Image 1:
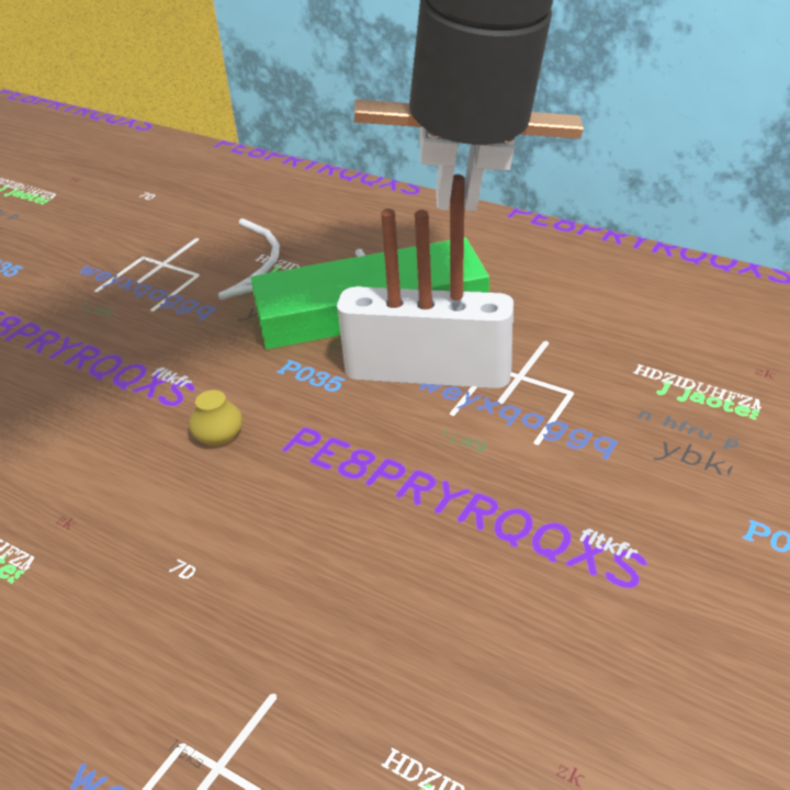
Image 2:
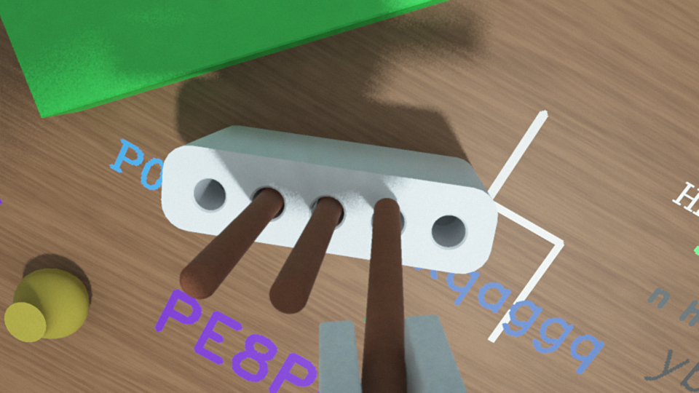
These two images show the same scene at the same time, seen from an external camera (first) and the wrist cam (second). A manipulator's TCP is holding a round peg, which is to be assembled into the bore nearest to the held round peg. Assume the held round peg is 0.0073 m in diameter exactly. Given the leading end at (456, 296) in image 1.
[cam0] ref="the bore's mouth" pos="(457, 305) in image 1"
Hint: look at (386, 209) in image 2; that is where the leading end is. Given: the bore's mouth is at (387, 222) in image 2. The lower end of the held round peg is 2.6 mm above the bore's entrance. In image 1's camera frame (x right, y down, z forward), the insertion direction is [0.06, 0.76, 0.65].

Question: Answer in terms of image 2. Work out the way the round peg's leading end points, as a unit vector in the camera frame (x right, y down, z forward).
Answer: [0.07, -0.38, 0.92]
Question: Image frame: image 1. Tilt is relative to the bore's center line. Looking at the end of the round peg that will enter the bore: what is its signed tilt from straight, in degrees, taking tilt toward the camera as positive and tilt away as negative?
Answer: -8°
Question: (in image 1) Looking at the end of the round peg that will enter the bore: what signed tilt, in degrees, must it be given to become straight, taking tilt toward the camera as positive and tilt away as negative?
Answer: 8°
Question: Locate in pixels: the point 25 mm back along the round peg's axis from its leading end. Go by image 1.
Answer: (456, 261)
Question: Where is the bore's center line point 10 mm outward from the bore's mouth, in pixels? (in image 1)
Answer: (456, 290)
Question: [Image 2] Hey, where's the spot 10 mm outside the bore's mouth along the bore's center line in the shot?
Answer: (386, 233)
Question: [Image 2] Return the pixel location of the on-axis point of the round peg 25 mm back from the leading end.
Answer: (386, 251)
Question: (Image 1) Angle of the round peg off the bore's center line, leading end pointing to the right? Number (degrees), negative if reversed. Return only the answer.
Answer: -1
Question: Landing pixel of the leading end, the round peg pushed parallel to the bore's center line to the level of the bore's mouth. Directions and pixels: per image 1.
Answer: (456, 300)
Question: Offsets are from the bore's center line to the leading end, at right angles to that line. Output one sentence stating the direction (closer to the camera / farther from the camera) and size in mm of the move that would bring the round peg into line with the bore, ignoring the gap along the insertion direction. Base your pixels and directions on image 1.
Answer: Move it 4.6 mm closer to the camera.
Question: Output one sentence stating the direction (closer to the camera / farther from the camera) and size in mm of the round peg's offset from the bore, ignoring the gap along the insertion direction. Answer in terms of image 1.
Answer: The round peg is 4.6 mm farther from the camera.
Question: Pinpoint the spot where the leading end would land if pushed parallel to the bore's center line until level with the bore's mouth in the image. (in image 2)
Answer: (387, 206)
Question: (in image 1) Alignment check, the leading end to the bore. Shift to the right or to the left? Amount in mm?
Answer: 0.2 mm right
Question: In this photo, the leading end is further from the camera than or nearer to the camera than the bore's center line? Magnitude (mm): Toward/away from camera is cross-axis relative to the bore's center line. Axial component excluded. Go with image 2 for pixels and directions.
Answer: 4.6 mm nearer
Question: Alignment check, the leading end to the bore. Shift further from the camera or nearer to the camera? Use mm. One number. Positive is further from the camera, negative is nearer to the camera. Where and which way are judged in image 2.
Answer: 4.6
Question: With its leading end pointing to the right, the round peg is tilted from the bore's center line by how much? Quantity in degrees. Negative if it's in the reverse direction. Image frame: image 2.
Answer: -2
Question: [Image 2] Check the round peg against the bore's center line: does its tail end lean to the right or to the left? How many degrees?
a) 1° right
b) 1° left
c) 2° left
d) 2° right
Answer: d
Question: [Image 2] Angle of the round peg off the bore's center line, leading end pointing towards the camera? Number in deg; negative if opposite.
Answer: 8
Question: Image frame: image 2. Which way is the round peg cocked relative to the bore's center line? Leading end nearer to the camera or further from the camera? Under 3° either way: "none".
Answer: Nearer
